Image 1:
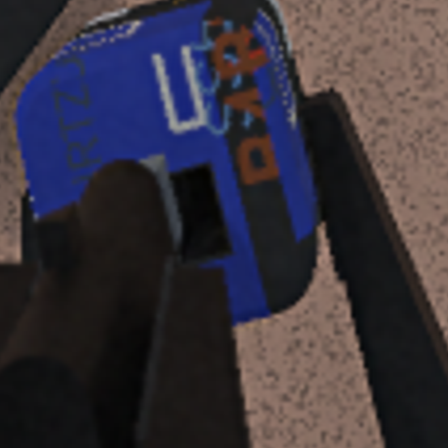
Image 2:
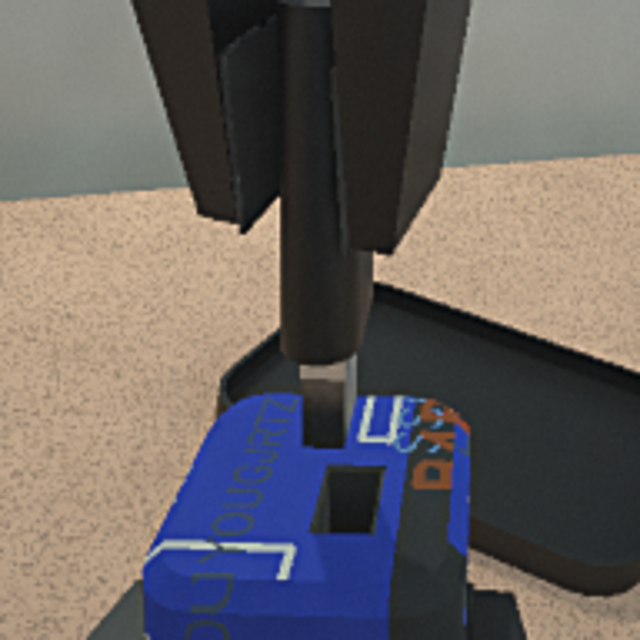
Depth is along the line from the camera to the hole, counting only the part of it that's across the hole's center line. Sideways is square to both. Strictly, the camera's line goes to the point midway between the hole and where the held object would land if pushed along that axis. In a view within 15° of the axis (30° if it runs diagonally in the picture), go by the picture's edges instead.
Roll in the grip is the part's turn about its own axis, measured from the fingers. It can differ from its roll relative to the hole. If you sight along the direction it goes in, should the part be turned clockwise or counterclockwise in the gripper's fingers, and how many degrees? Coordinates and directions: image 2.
Clockwise, 16 degrees
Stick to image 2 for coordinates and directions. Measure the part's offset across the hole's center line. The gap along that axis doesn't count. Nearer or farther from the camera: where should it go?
nearer
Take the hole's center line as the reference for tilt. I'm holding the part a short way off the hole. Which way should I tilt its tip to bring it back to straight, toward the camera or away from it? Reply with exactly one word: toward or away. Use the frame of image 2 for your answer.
toward
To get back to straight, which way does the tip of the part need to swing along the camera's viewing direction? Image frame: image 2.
Toward the camera
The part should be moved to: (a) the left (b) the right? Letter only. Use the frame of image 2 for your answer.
b
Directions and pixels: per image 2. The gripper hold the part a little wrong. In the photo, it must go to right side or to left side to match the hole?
Right side
